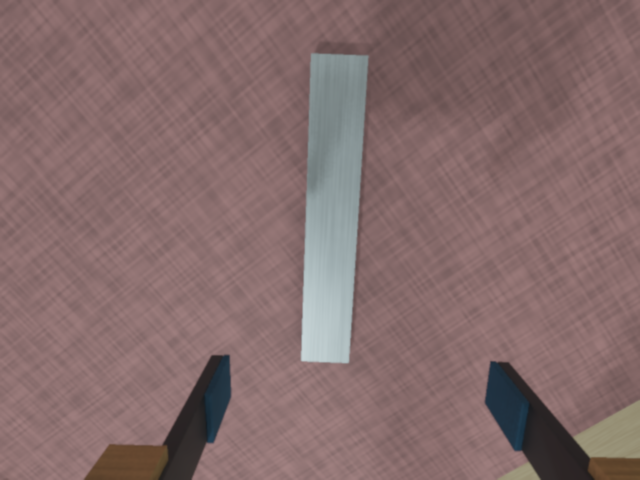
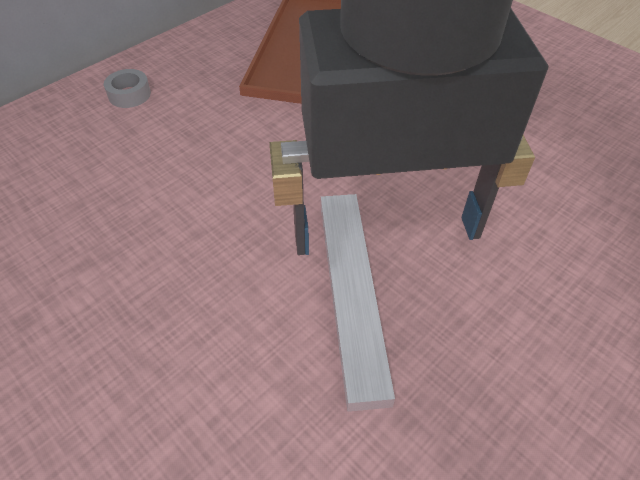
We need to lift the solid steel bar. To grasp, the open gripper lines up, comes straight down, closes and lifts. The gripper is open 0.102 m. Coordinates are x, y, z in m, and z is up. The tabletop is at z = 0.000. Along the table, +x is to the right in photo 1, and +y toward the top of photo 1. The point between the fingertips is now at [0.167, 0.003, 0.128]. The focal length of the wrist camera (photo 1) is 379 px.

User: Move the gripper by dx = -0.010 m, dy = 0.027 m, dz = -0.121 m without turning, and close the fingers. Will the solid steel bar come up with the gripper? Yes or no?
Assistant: Yes
